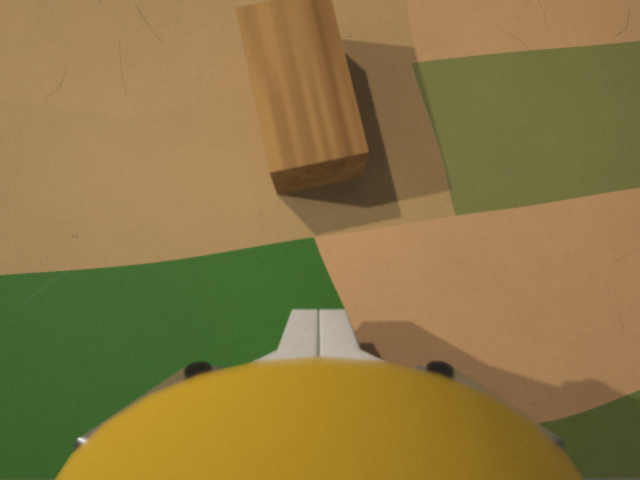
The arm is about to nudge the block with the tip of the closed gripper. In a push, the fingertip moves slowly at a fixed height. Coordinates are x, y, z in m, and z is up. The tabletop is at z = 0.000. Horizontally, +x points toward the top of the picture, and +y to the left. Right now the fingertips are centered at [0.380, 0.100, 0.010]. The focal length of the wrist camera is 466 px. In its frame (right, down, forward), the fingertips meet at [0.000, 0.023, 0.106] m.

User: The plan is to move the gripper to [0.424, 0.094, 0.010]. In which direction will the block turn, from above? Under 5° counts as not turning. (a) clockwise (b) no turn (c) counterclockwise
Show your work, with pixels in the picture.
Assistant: The push goes from [319, 342] to [344, 159].
In the picture, it goes mostly up.
The center of mass is at [301, 97].
The push's line passes right of the center of mass.
Pushing up, right of the center of mass, turns it counterclockwise.
Answer: c
